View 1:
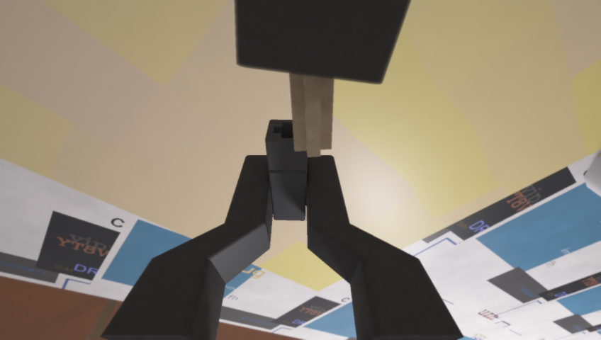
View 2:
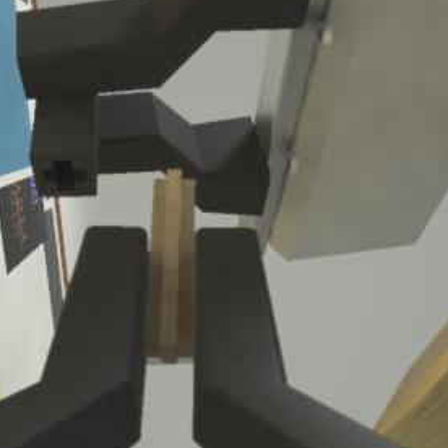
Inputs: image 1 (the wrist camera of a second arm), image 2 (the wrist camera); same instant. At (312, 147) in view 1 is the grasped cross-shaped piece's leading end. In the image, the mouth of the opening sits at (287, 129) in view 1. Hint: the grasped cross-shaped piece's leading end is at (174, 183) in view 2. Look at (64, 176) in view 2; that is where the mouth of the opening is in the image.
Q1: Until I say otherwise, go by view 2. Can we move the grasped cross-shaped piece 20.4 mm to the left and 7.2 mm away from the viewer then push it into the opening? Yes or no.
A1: No. Tilt the grasped cross-shaped piece's rear end 5° to the right and 3° toward the viewer, pivoting on its leading end. Roll it 4° clockwise, as seen from its rear end. Then make that move, and guide it straight in.
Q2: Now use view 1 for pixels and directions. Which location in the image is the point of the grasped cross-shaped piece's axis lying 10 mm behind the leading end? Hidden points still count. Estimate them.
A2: (311, 97)
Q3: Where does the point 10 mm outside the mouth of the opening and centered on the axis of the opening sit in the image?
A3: (286, 96)
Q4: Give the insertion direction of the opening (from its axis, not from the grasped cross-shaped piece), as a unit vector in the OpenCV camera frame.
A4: [0.00, 0.74, 0.67]
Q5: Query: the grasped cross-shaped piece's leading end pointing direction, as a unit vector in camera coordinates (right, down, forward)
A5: [0.05, 0.80, 0.60]
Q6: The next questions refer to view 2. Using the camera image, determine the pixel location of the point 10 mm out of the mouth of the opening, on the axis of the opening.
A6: (62, 215)
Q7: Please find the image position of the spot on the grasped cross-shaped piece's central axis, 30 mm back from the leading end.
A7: (169, 334)
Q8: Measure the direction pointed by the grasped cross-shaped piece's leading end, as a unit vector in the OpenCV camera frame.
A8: [0.01, -0.85, 0.53]
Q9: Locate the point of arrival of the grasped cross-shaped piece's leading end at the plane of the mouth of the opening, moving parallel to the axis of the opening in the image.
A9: (171, 149)
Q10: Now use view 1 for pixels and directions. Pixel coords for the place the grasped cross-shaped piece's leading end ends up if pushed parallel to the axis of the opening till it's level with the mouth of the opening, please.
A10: (310, 179)
